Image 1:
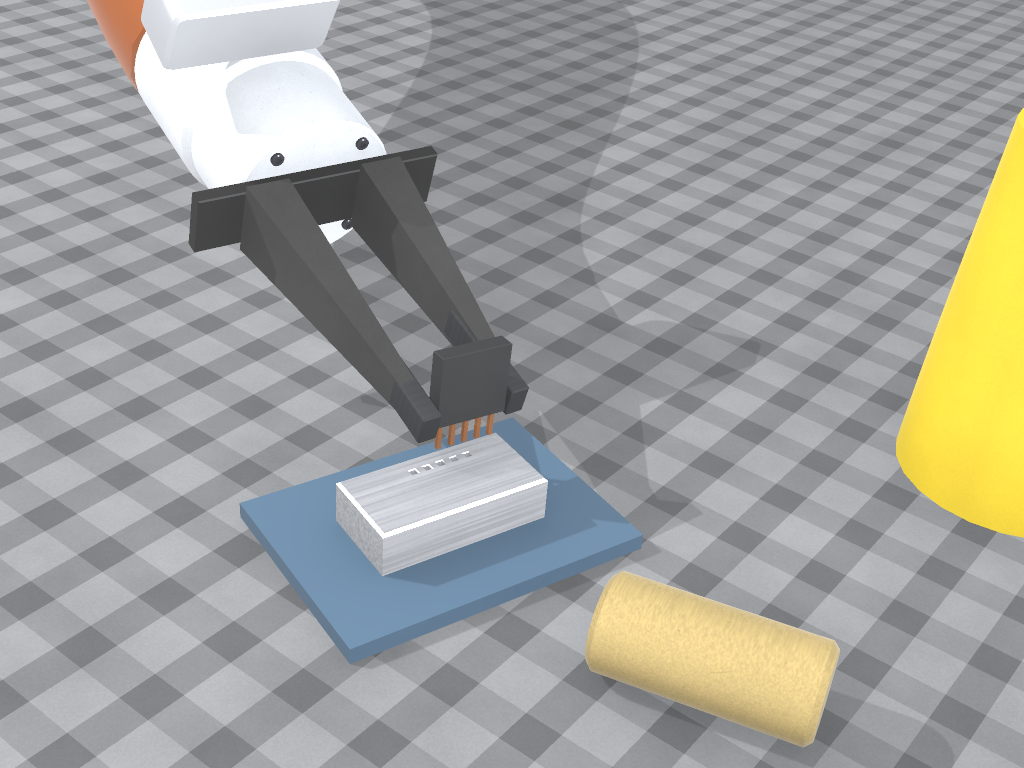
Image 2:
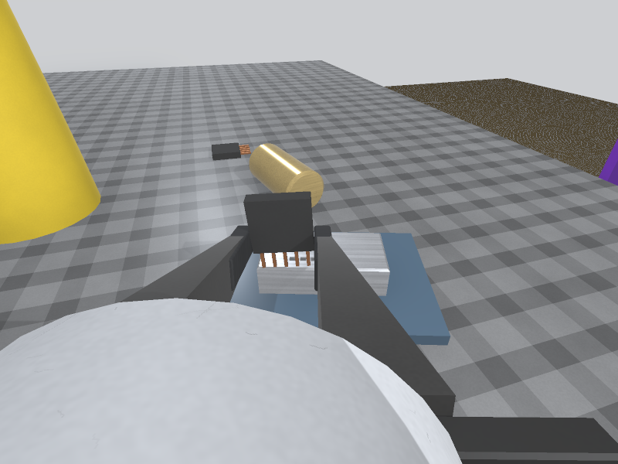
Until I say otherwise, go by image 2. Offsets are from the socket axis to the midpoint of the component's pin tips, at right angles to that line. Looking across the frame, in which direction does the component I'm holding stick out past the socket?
To the left.
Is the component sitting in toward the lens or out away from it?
in
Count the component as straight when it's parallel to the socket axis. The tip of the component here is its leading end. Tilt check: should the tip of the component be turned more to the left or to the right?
left
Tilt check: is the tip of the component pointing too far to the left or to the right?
right
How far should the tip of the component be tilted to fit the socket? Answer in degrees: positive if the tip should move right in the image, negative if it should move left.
-3.5°
